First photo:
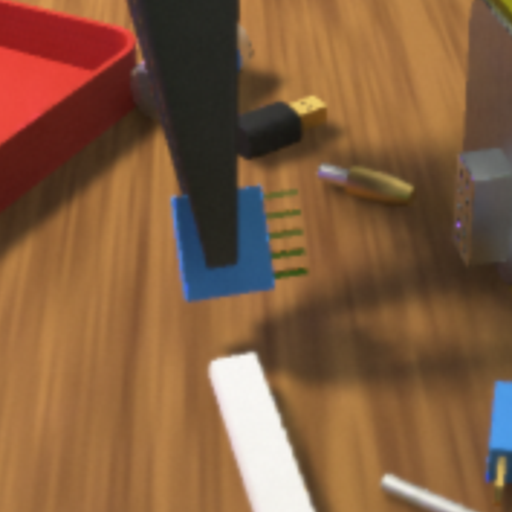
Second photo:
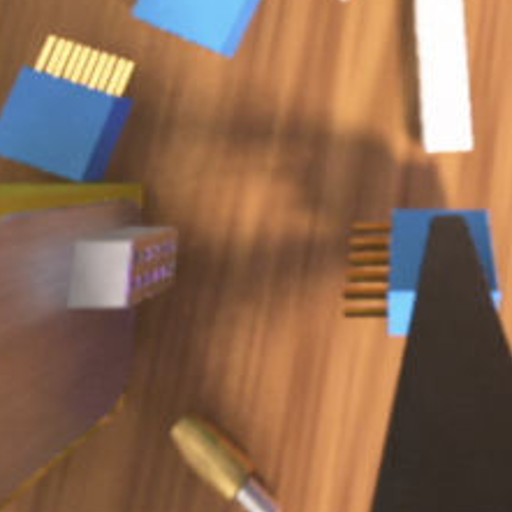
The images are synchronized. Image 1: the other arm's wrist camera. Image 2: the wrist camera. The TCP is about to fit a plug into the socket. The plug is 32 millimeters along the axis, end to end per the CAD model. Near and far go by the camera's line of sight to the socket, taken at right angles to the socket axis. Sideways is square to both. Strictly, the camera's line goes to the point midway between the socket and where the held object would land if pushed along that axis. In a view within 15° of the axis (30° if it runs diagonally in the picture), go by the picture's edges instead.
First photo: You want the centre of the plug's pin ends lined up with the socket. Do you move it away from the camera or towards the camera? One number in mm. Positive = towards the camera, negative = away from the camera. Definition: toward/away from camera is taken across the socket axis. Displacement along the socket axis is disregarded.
0.2

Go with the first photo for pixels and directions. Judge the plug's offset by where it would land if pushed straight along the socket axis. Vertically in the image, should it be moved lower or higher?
Lower

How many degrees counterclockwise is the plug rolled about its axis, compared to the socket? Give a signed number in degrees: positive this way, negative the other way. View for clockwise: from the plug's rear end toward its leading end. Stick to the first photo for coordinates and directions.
33

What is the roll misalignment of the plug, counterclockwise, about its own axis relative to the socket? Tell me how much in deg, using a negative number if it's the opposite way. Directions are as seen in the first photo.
33
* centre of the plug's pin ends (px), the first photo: [300, 231]
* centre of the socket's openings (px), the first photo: [462, 211]
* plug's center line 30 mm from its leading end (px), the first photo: [185, 248]
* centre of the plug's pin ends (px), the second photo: [349, 268]
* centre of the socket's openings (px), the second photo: [155, 264]
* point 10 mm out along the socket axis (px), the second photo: [199, 264]
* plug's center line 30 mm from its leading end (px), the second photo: [483, 268]
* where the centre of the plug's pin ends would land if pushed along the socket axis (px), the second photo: [153, 267]
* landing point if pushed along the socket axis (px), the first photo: [461, 207]
